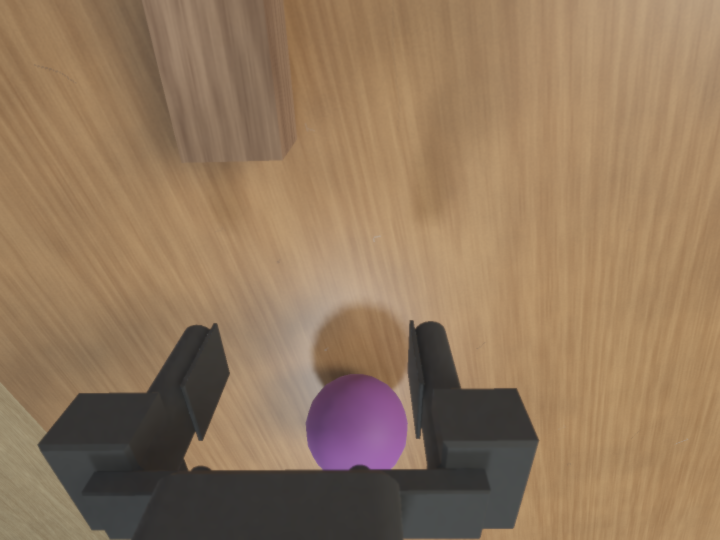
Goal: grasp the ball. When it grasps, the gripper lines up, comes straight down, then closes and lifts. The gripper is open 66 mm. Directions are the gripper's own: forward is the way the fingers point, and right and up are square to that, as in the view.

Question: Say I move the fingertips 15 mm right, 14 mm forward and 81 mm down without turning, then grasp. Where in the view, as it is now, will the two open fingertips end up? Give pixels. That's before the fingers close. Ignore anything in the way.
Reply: [294, 457] and [430, 456]

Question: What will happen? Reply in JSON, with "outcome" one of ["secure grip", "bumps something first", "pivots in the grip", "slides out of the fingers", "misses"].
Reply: {"outcome": "secure grip"}

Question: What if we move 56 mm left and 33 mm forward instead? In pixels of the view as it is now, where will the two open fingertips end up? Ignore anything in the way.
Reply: [119, 300] and [270, 297]

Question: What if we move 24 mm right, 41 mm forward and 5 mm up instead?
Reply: [303, 277] and [454, 274]

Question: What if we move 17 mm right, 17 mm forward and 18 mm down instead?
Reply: [286, 354] and [444, 352]

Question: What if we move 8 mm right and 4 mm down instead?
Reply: [249, 358] and [431, 355]
